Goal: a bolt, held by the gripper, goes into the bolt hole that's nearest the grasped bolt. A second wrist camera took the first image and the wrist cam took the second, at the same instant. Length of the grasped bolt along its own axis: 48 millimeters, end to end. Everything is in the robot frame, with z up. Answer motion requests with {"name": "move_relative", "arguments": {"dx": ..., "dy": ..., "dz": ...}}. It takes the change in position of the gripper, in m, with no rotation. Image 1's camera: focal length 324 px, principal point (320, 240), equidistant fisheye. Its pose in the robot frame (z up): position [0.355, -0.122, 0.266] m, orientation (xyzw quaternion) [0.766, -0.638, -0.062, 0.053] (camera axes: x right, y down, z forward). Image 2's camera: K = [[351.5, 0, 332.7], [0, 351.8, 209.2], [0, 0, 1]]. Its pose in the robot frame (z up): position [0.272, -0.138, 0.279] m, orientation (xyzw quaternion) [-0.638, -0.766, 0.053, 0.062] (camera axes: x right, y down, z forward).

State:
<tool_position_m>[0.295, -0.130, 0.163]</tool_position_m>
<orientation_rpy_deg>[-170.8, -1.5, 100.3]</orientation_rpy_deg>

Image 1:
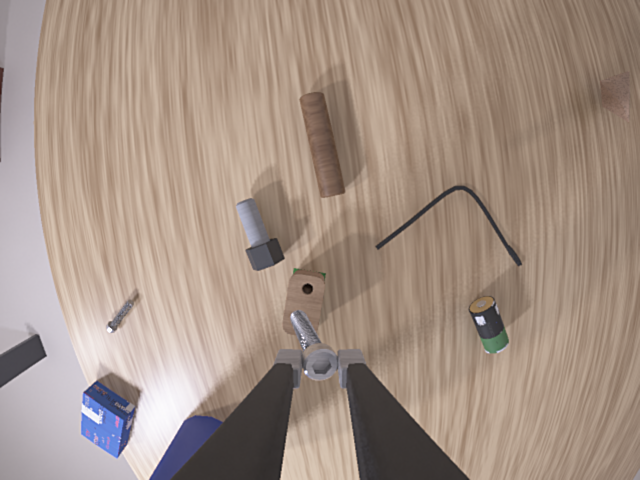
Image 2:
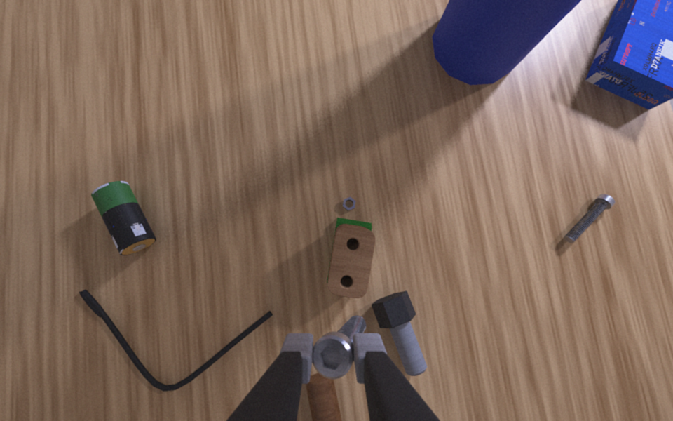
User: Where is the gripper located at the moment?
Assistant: [0.295, -0.130, 0.163]
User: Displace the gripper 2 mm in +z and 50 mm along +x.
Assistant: {"name": "move_relative", "arguments": {"dx": 0.050, "dy": 0.000, "dz": 0.002}}
